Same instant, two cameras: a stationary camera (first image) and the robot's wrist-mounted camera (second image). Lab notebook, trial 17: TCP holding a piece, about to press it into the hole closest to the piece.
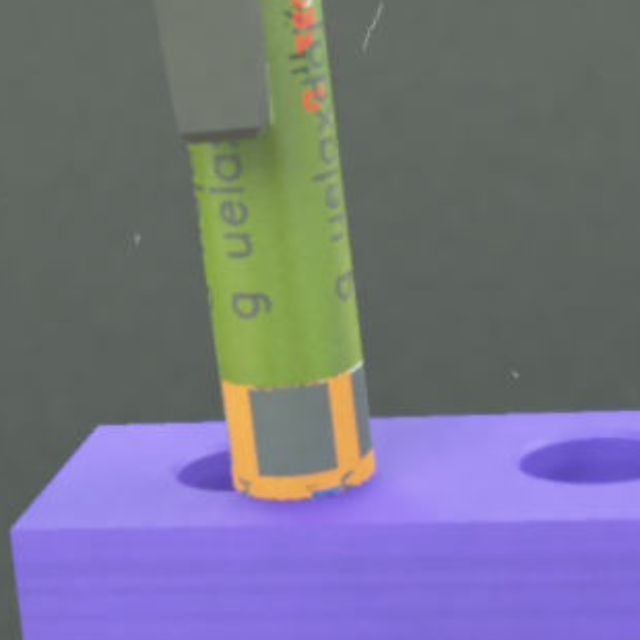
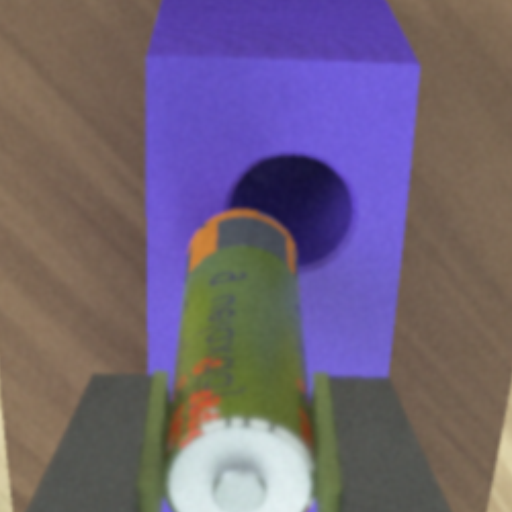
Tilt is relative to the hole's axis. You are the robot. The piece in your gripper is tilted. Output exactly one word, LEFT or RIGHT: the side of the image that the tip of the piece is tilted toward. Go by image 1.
RIGHT

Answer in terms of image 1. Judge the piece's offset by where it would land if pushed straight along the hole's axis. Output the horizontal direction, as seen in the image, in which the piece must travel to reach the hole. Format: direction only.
left

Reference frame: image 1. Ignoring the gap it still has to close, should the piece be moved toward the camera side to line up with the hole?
No
